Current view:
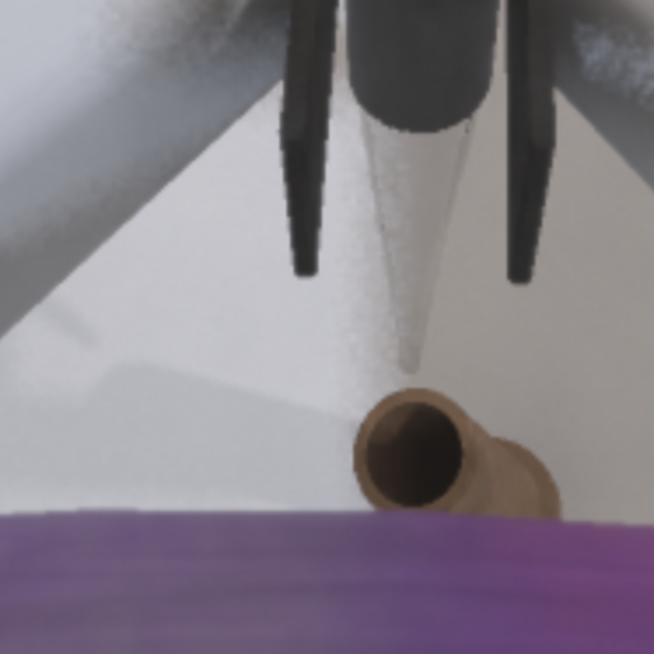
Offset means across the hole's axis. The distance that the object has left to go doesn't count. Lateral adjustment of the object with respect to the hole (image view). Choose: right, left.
Left

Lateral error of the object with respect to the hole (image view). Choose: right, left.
Right

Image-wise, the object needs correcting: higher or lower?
Lower

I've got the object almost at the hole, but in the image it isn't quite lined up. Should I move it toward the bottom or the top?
bottom

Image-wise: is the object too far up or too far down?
Too far up

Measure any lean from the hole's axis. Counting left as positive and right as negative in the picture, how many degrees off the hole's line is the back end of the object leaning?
-11.6°

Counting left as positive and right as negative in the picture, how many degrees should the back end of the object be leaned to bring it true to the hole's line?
11.6°

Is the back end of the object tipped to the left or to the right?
right

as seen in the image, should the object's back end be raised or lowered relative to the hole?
it should be lowered.

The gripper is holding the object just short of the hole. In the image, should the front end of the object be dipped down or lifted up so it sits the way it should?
up

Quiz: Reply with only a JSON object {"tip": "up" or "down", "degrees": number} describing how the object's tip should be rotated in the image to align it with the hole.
{"tip": "up", "degrees": 11.6}
